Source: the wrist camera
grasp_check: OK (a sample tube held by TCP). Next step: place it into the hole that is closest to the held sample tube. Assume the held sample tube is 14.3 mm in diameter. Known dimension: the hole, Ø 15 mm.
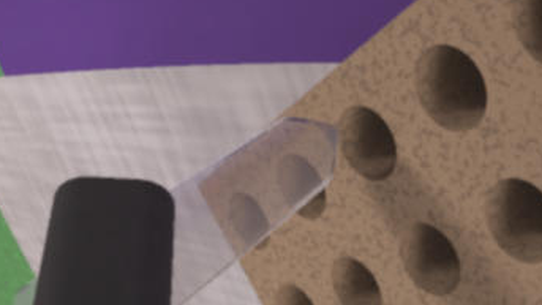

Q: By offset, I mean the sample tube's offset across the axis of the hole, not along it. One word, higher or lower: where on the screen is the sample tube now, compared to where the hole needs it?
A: higher

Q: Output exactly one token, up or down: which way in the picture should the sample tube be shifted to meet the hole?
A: down

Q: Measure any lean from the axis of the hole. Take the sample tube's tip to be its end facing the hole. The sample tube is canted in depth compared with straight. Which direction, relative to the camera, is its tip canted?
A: Away from the camera

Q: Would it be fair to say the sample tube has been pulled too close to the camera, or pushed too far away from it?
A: pushed

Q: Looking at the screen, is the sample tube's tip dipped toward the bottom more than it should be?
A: No

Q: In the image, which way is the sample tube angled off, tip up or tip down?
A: Tip up
